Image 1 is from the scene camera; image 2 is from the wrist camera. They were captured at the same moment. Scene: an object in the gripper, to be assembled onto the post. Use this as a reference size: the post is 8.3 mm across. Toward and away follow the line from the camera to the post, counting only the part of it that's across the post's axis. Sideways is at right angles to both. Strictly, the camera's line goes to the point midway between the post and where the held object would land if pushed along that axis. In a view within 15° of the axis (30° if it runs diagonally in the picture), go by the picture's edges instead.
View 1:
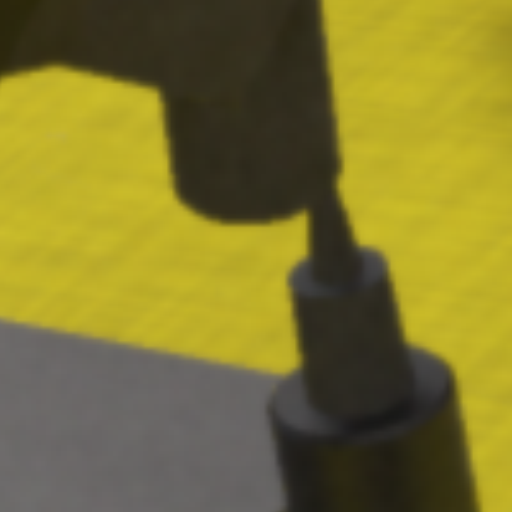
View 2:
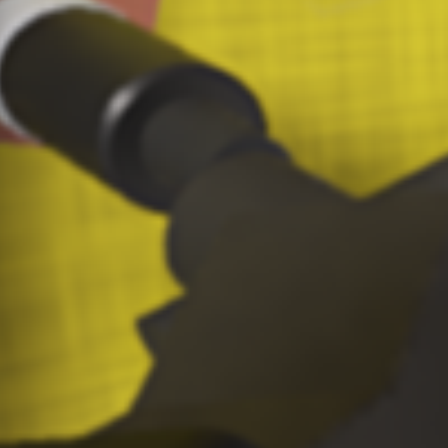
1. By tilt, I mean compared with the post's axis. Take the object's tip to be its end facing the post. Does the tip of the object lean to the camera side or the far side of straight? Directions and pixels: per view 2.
It leans to the camera side, by 8°.

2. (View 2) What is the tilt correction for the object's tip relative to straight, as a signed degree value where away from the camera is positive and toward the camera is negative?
+8°

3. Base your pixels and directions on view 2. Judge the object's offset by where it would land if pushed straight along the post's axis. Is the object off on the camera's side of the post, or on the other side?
the camera's side

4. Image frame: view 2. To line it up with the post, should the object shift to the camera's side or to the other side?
the other side

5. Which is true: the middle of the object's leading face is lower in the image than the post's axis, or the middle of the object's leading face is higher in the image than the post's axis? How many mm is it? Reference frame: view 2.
Lower, 3.7 mm

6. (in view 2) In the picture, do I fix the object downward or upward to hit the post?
Fix it upward in the picture.
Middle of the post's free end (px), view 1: (322, 191)
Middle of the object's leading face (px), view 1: (257, 177)
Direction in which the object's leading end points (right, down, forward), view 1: [0.10, 0.83, 0.55]
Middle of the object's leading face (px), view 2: (240, 226)
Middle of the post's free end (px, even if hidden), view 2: (295, 204)
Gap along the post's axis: 1.0 mm
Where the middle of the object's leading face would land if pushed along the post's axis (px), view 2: (234, 222)
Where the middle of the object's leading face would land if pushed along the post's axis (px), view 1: (260, 188)

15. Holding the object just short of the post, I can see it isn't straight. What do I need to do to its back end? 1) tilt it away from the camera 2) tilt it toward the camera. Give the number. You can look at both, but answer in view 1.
1

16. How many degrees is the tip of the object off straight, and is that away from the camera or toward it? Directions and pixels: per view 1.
8°, away from the camera

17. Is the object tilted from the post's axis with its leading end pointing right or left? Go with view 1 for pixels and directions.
Left
